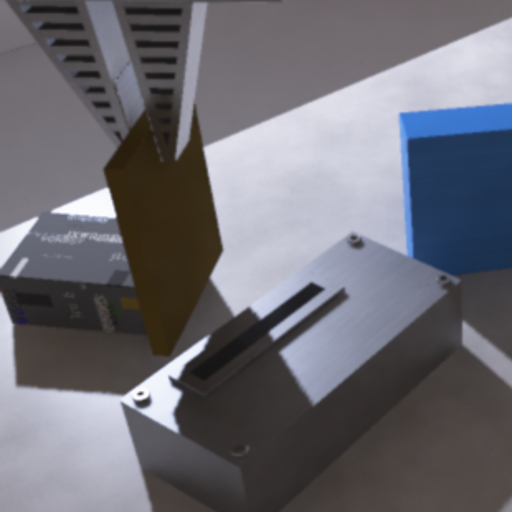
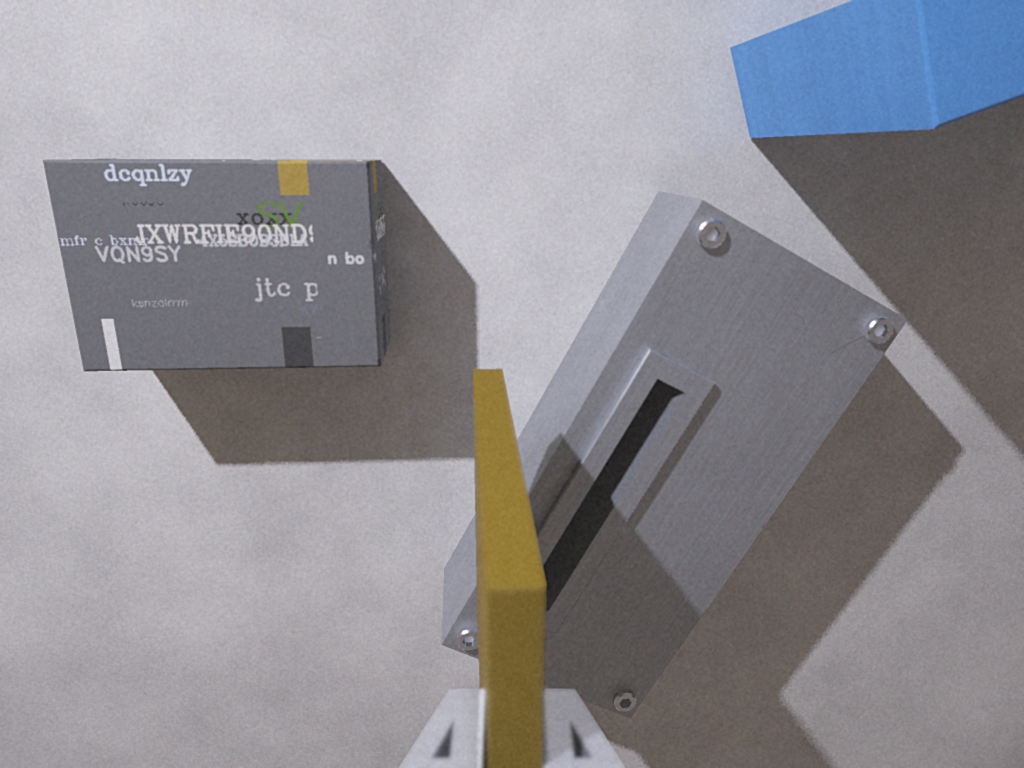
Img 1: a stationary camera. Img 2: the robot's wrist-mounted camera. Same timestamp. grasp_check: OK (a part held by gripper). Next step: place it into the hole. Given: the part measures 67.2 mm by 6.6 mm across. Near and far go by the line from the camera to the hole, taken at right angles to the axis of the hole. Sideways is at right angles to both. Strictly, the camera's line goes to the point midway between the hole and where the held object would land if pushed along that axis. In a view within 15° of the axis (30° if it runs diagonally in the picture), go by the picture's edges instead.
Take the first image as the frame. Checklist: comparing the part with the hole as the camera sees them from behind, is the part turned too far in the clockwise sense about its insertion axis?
No

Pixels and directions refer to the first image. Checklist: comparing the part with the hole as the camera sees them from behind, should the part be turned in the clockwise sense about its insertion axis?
Yes

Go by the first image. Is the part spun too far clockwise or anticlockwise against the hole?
anticlockwise

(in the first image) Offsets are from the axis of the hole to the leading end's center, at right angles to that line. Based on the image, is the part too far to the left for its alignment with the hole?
Yes

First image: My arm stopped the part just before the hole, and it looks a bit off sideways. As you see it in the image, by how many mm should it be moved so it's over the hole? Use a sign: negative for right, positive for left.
-24.2 mm

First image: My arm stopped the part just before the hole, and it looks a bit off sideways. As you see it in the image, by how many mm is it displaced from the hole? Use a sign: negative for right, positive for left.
+24.2 mm

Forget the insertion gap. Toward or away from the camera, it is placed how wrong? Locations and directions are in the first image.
Too far away from the camera
